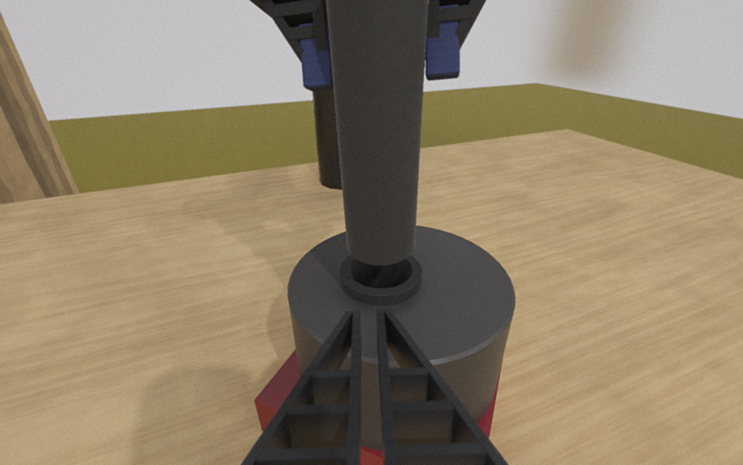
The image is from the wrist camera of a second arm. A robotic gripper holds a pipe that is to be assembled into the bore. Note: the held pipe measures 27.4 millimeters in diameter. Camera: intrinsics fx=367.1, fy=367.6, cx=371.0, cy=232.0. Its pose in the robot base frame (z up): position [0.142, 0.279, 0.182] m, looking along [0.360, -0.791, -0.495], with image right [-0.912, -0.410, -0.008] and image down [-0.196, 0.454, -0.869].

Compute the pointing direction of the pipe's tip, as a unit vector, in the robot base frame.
[0.03, -0.11, -0.99]
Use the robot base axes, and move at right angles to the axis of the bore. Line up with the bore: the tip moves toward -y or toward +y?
-y
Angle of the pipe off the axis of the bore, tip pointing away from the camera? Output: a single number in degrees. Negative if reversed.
6
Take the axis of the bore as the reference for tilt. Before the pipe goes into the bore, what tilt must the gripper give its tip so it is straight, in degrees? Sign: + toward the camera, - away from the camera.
+6°
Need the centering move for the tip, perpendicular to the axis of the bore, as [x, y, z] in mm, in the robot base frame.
[4.6, -11.0, 0.0]
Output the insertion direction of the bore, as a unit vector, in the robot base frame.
[0.00, 0.00, -1.00]
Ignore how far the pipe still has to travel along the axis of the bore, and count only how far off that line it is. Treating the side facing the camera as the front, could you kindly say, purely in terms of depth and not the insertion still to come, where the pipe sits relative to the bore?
In front of it
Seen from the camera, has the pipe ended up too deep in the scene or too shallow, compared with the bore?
Too shallow
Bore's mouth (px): (380,268)
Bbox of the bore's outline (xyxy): [349, 251, 412, 288]
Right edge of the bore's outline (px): (412,268)
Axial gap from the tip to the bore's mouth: 21 mm
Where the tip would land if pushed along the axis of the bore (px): (380,284)
